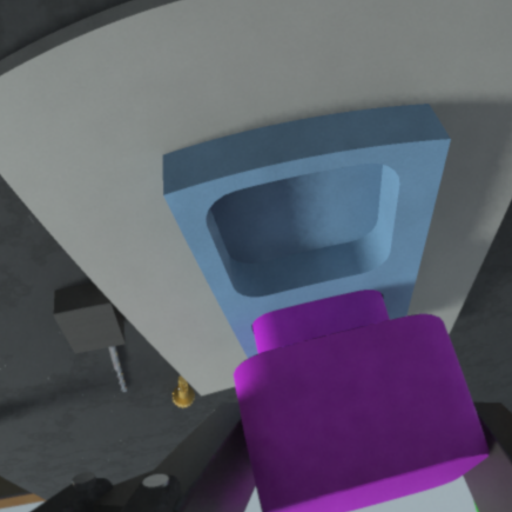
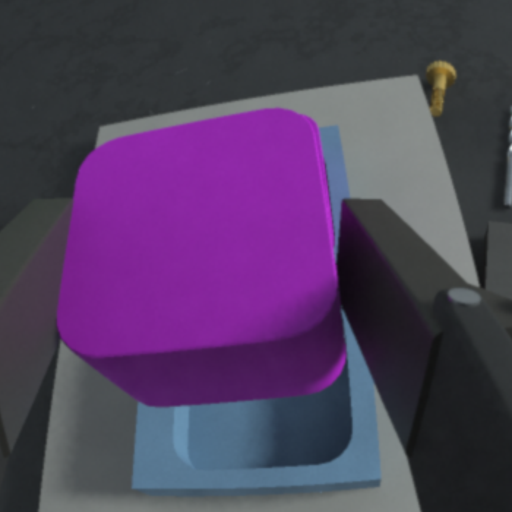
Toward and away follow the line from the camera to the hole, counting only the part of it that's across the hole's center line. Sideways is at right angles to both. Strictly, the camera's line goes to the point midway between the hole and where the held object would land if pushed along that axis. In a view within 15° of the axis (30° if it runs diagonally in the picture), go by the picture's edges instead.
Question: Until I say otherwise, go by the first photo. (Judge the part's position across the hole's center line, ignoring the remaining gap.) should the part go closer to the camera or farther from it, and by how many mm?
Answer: closer to the camera, 7 mm
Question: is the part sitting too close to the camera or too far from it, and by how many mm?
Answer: too far from the camera, 7 mm
